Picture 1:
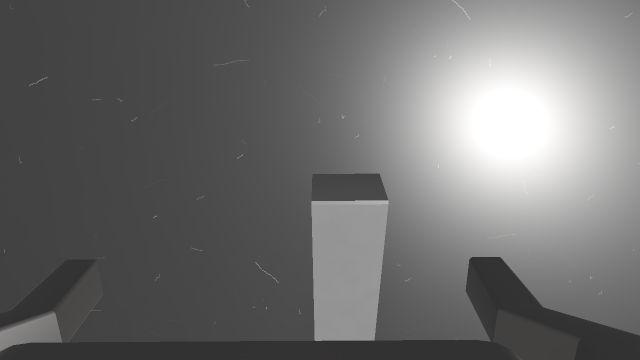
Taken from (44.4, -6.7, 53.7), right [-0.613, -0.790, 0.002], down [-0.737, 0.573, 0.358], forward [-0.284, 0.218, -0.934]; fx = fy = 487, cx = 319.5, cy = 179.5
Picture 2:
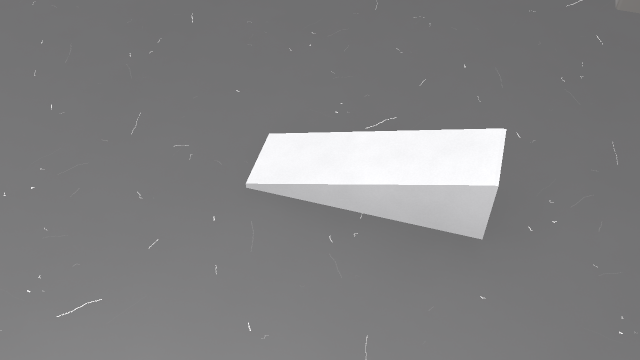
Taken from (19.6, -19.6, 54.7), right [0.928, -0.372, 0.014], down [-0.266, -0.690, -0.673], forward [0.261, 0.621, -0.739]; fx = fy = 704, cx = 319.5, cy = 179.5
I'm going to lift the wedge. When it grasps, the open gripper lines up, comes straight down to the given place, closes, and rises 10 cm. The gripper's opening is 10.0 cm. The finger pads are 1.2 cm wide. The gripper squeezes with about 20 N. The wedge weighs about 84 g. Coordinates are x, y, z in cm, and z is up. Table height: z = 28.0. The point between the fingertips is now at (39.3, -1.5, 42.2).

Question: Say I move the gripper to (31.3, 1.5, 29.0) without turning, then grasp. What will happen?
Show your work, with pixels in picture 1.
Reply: Open fingertips: (261, 274) and (431, 273)
Their height above the table: 1.0 cm
Way in: clear.
The fingers overlap it by 1.3 cm from their tips.
Width at the pads: 3.7 cm
Once gripped, the pads press on it head-on.
Weight: about 84 g
Center of mass: (346, 252), 1.6 cm horizontally from the middle of where it's gripped
The pads can hold that.
Answer: It's held firmly, and lifts cleanly.

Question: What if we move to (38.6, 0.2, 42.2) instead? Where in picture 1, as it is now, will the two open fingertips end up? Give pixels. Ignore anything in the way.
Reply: (77, 325) and (429, 322)

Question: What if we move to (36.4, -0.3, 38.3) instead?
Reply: (178, 289) and (449, 287)
